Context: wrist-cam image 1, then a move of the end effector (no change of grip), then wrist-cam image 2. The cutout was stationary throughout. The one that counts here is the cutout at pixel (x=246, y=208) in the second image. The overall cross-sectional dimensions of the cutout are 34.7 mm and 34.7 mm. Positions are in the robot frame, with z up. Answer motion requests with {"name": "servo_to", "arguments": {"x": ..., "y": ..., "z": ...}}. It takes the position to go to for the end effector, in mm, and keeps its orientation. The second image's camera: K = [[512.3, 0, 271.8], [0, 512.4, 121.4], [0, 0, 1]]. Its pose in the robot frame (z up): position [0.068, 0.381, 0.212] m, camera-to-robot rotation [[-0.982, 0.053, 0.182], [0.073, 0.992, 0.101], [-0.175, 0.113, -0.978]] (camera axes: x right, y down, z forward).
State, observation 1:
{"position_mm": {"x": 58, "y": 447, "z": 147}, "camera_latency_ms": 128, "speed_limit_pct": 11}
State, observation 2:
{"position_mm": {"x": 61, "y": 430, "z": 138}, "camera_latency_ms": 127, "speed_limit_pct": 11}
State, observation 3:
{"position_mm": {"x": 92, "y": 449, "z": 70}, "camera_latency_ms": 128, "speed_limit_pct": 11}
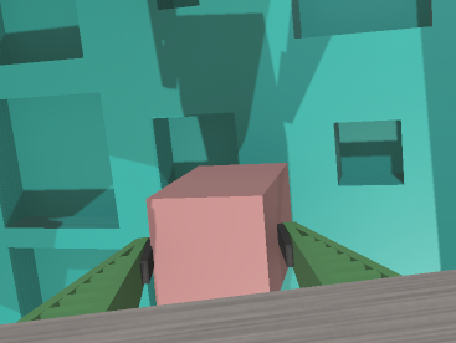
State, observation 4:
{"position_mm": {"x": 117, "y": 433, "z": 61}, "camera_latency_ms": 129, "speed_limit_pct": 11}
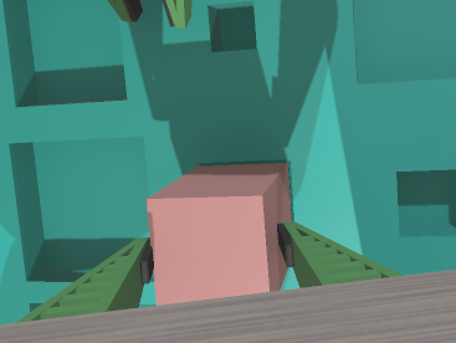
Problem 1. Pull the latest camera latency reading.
129 ms
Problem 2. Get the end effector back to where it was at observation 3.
{"name": "servo_to", "arguments": {"x": 92, "y": 449, "z": 70}}
